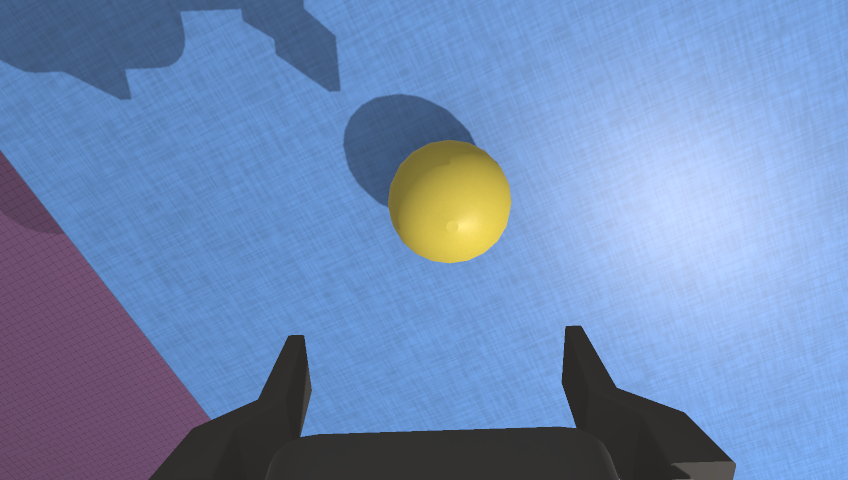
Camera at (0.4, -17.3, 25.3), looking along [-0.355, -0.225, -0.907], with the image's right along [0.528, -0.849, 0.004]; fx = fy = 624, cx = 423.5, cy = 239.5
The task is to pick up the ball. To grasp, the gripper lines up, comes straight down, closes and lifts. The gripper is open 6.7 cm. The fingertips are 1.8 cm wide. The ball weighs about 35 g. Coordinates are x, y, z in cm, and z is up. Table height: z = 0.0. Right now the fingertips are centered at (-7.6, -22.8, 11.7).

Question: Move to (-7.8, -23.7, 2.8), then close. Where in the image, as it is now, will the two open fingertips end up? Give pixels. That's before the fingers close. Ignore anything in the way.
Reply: (363, 240) and (532, 234)

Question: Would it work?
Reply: Yes
